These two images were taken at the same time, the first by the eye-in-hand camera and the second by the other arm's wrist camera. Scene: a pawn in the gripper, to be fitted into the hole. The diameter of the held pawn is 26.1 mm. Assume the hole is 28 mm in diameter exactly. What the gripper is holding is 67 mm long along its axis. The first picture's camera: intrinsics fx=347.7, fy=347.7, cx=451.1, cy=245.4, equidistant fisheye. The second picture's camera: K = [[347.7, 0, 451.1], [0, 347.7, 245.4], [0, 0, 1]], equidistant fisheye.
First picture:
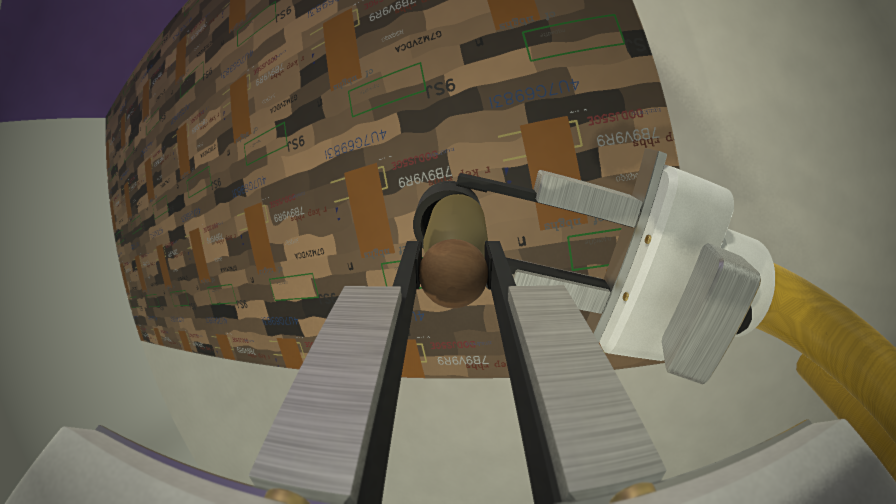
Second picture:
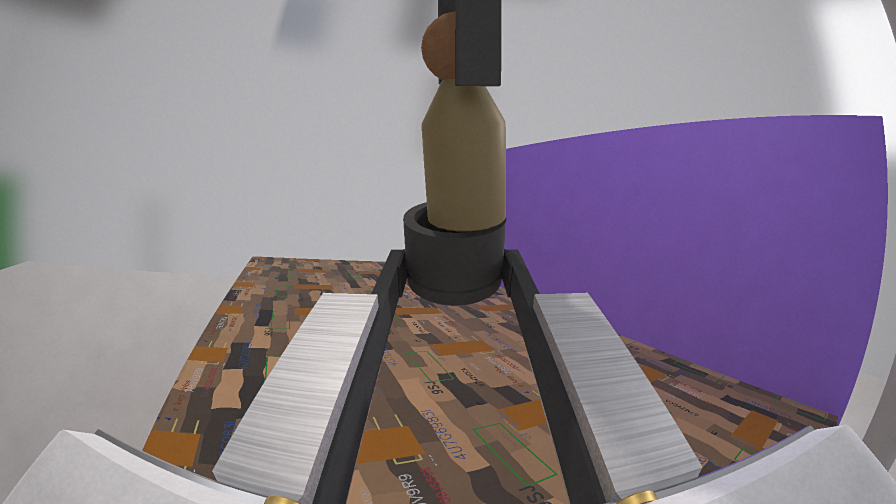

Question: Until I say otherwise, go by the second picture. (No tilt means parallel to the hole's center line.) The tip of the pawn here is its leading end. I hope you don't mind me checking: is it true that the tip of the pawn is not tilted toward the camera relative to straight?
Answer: No
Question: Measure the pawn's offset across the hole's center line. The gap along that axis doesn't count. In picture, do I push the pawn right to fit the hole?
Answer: No
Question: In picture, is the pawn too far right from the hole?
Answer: Yes
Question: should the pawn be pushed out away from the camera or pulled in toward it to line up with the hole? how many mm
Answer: pushed out away from the camera, 3.4 mm
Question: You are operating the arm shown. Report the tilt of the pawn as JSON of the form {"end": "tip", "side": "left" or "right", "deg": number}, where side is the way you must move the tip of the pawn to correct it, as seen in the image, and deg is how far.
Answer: {"end": "tip", "side": "left", "deg": 3}
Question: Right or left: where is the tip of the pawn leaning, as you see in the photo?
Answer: right
